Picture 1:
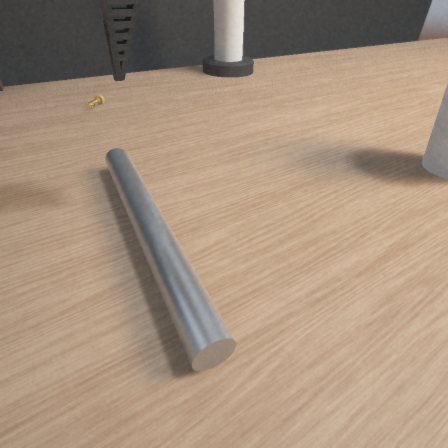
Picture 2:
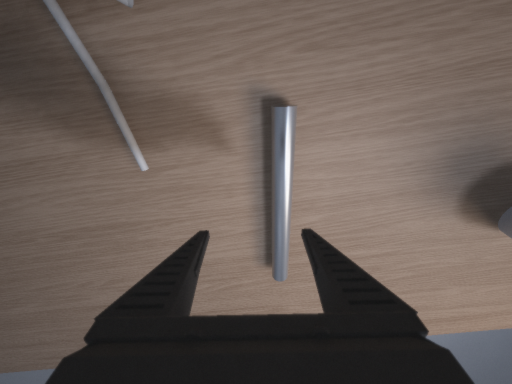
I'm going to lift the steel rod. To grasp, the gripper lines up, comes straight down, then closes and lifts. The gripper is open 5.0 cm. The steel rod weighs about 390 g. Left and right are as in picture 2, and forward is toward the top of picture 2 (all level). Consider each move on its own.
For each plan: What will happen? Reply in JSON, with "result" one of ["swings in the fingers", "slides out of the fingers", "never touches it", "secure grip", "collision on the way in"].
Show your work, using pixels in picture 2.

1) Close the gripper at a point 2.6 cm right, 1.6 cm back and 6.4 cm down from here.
Open fingertips: (256, 198) and (312, 197)
Their height above the table: 1.6 cm
Way in: clear.
The fingers overlap it by 0.3 cm from their tips.
They meet a corner or a slope.
That's too steep for friction to hold.
Answer: {"result": "slides out of the fingers"}

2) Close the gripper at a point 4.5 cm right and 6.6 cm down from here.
Open fingertips: (278, 180) and (336, 180)
Their height above the table: 1.4 cm
Way in: a finger hits the steel rod at (278, 180).
Answer: {"result": "collision on the way in"}
